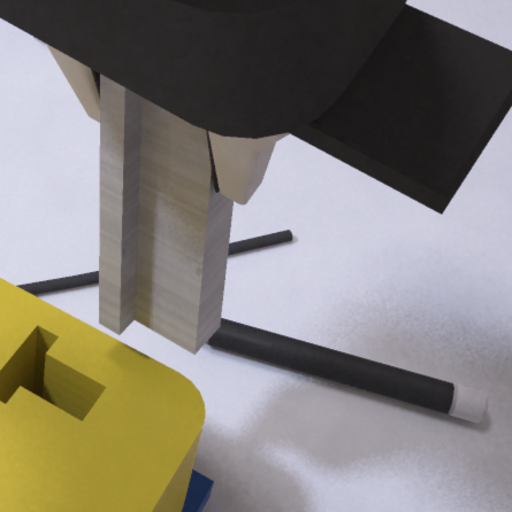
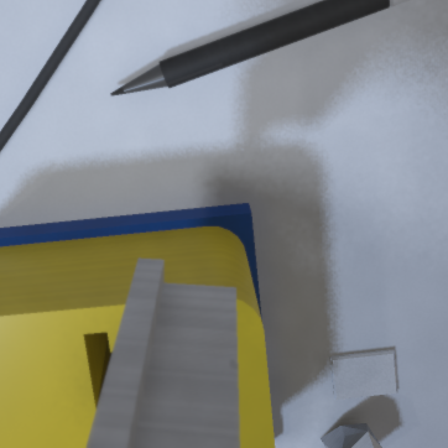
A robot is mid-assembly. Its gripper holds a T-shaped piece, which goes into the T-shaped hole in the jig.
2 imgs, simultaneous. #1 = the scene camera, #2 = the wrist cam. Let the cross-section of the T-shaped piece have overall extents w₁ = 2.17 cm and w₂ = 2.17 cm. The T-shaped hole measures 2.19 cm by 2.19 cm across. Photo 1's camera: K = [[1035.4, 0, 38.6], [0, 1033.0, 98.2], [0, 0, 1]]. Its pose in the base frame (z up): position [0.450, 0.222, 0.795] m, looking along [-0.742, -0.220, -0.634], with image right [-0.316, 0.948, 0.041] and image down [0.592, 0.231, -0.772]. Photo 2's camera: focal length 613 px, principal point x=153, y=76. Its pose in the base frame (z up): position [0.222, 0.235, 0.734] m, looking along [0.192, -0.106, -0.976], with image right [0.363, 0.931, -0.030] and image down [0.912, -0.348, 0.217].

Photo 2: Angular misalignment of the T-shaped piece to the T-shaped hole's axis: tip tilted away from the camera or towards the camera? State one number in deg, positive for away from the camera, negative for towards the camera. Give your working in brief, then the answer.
If it were straight, the T-shaped piece would be seen about 33° from end-on
It's seen about 34° from end-on
Its rear end leans 34 - 33 = 1° away from the camera, so its tip points towards the camera
Final answer: -1
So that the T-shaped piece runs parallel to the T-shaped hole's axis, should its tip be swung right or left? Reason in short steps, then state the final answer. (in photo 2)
Tip at x=186, y=305
30 mm back along its center line: x=175, y=404
If it were straight, that would be at x=190, y=404
The difference has a component of 14.8 px left
At about 5.69 px/mm, that's 14.8 / 5.69 = 2.6 mm
Its rear end leans asin(2.6 / 30) = 5° that way, so its tip points right
Final answer: Left
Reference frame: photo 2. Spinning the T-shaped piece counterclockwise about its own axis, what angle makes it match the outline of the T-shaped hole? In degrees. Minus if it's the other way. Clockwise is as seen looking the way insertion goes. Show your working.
Across its tip, its midline runs from x=138, y=301 to x=235, y=308
Matched to the T-shaped hole, that would run from x=139, y=306 to x=235, y=303
So it's rolled about 7° clockwise
Final answer: 7
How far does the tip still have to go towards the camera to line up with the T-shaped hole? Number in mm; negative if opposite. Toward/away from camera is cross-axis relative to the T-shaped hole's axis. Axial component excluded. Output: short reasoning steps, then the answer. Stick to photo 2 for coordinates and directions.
Photo 2: tip at x=186, y=305, T-shaped hole at x=133, y=369
Photo 1: tip at x=166, y=317, T-shaped hole at x=52, y=380
Let g be the gap along the axis, d the offset away from photo 2's camera, and s the offset to the right in photo 2
s ≈ 12.0 mm
In photo 2 it looks -13.9 mm out along the axis: 0.62 g + 0.78 d - 0.05 s = -13.9
In photo 1 it looks 15.9 mm out along the axis: 0.58 g - 0.65 d - 0.49 s = 15.9
Solving: g = 9.8 mm, d = -24.8 mm
Final answer: -24.8
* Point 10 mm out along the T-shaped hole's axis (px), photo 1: x=54, y=352
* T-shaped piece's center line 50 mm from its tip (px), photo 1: x=177, y=144
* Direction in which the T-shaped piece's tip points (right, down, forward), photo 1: [0.03, 0.80, 0.59]
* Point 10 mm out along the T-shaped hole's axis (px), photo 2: x=130, y=398
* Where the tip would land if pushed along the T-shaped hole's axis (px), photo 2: x=185, y=281
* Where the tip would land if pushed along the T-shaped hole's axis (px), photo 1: x=161, y=344
